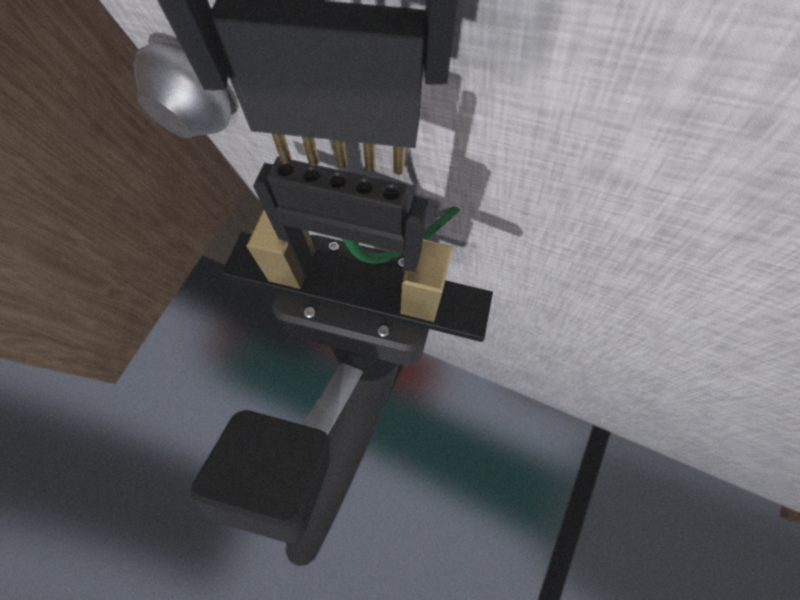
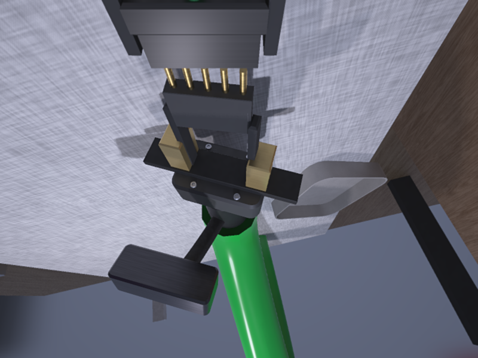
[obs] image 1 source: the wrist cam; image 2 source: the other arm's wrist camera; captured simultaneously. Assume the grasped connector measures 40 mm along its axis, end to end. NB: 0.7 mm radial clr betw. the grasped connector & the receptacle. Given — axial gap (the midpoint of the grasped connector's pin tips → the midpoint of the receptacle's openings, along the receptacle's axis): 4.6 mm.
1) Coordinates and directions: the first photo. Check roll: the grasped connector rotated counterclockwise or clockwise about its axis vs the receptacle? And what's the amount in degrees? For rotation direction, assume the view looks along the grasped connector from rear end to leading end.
counterclockwise, 7°
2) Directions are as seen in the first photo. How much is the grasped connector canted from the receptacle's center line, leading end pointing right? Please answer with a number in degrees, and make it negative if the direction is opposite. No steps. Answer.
0
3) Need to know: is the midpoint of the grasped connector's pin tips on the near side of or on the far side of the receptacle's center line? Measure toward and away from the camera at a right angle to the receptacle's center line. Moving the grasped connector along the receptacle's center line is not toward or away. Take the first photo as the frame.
far side
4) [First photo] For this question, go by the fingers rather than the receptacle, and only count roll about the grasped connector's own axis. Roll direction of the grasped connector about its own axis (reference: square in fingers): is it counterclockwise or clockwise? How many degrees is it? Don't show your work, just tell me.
clockwise, 9°
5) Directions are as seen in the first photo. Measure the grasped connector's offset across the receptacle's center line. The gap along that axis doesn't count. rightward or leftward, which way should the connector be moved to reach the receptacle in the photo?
leftward
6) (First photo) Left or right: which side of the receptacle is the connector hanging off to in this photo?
right
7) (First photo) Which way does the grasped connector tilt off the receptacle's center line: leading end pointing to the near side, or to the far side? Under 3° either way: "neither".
neither
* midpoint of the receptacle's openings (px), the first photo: (337, 180)
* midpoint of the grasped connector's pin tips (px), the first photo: (342, 164)
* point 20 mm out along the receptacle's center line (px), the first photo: (327, 126)
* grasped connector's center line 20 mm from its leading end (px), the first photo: (332, 103)
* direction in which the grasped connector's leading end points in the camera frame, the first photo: [-0.02, 0.41, 0.91]
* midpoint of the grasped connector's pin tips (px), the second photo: (204, 66)
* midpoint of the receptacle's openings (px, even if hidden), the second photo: (205, 61)
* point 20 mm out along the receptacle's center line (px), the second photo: (210, 97)
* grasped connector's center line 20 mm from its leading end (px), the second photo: (210, 99)
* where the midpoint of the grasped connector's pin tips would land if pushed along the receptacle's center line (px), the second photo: (202, 56)
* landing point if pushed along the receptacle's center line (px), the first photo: (343, 175)
